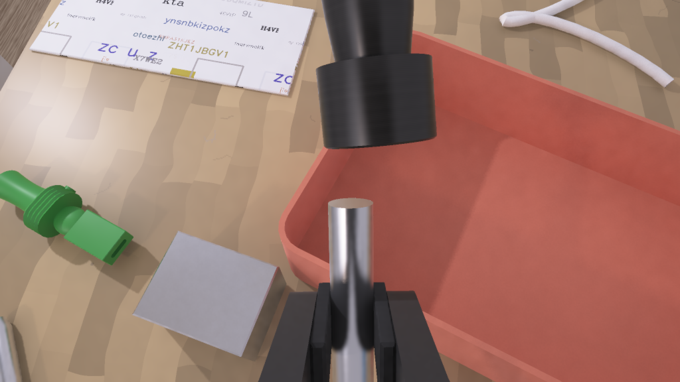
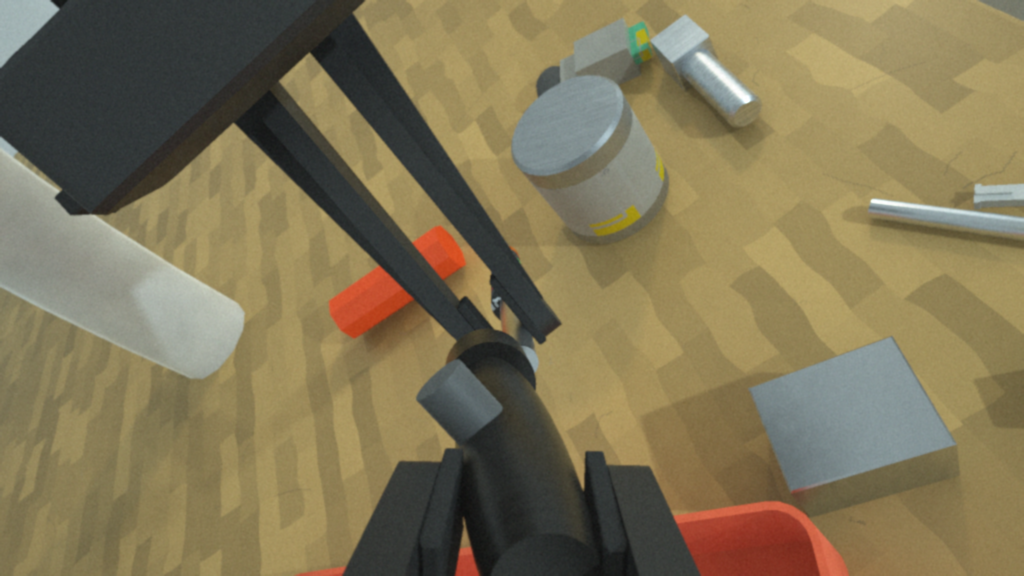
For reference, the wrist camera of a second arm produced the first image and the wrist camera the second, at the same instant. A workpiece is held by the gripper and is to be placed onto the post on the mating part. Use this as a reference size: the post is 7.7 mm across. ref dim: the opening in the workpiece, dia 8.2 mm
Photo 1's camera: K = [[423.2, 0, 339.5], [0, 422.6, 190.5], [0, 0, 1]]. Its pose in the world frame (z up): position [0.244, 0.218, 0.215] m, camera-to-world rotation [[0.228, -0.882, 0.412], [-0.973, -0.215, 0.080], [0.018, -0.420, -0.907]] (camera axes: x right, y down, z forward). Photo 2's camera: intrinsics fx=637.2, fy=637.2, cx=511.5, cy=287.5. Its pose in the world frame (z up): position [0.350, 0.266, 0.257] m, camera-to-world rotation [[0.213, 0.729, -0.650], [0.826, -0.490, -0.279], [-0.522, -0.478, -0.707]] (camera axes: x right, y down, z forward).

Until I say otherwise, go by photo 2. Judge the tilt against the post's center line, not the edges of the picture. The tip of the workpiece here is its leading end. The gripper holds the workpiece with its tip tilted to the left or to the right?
The tip is tilted to the left.
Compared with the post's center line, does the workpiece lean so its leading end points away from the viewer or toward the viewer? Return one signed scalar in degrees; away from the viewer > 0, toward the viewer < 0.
1.1
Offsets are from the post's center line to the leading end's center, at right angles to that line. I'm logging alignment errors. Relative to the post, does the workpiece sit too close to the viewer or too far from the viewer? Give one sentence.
It sits too close to the viewer.
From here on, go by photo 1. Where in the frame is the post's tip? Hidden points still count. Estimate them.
(350, 202)
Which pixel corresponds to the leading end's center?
(379, 142)
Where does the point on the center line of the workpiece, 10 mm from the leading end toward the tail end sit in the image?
(373, 73)
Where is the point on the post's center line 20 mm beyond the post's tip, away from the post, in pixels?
(348, 80)
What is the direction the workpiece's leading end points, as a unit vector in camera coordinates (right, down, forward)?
[0.10, 0.98, 0.17]
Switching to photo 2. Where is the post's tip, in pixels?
(520, 362)
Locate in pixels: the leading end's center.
(486, 368)
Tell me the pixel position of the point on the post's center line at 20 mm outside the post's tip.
(525, 394)
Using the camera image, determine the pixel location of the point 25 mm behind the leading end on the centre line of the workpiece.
(498, 411)
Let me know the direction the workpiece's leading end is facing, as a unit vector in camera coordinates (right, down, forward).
[-0.12, -0.15, 0.98]
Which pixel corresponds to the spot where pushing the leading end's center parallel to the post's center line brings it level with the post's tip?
(486, 354)
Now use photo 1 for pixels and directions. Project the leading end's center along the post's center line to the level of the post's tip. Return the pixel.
(379, 211)
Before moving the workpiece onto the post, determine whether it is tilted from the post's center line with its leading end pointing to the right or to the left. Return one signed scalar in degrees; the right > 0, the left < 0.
4.7
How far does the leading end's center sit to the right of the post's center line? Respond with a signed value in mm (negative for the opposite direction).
4.7
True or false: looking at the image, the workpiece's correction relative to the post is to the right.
False
